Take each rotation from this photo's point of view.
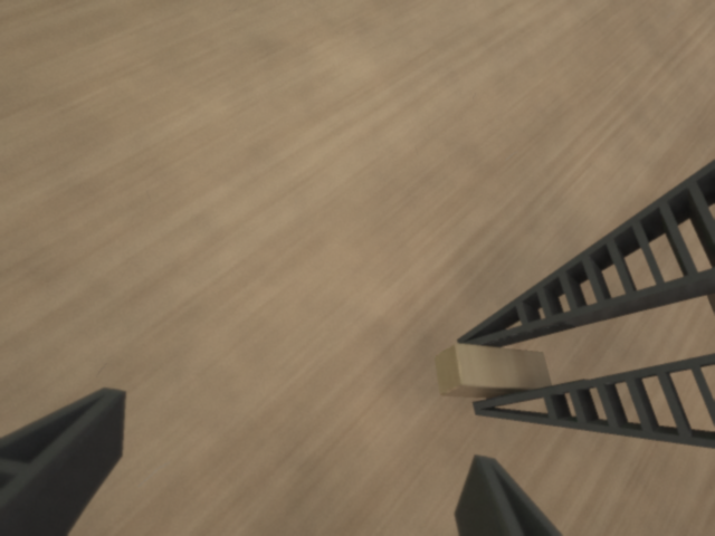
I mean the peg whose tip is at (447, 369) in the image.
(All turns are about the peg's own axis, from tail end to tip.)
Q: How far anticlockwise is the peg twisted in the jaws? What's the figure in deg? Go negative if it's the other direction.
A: 6

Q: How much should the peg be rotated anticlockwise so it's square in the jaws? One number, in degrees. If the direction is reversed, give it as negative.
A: -6
